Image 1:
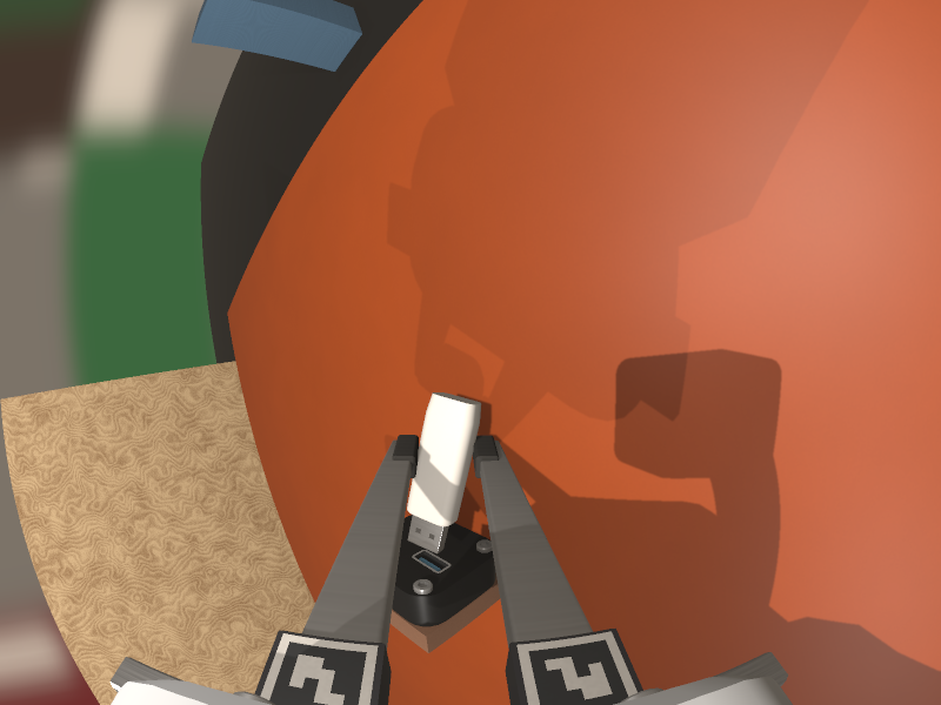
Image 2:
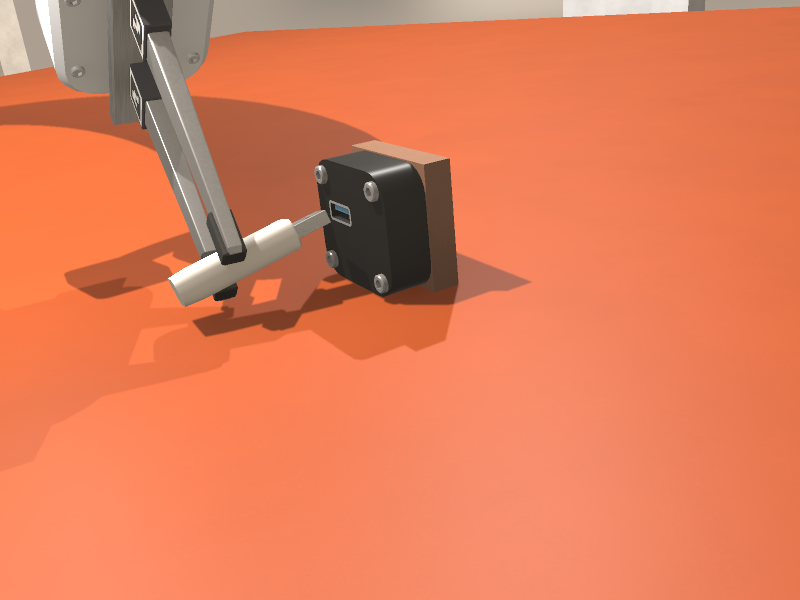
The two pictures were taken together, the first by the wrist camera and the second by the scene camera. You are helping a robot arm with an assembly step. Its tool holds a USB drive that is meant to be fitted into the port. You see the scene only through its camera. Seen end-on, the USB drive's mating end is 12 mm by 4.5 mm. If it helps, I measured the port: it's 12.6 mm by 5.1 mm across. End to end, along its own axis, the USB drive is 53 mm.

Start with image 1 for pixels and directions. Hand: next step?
Swing the USB drive's tail end 14 deg to the left and 5 deg nearer to the camera, pivoting on its tip. Twist it 17 deg clockwise, as seen from its tail end. Shift the USB drive 1.5 mm to the right and 0.5 mm nearer to the camera. Then push it straight in.
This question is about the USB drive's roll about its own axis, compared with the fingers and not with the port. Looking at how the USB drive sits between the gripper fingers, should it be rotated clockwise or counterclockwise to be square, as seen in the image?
Counterclockwise
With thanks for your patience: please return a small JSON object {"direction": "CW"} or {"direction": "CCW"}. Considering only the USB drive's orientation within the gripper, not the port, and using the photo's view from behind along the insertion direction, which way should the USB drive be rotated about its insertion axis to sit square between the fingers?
{"direction": "CCW"}
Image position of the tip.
(425,545)
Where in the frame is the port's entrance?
(431,561)
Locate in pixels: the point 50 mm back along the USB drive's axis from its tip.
(455,406)
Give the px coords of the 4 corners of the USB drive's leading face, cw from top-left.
(407,540), (413,536), (443,549), (437,554)
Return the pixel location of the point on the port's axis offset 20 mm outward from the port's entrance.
(427,514)
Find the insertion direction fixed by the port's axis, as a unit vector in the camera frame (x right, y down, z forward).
[0.02, 0.99, 0.15]
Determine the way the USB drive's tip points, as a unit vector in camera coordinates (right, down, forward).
[-0.21, 0.98, 0.02]
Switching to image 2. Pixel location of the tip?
(323,216)
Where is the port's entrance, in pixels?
(340,213)
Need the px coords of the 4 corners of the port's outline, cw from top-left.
(330,202), (348,209), (350,224), (332,216)
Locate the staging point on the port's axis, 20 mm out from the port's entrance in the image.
(285,227)
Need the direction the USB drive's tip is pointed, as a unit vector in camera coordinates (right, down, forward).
[0.83, -0.48, 0.28]
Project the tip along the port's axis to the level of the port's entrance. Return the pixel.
(341,211)
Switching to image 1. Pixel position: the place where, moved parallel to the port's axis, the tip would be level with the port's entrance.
(426,560)
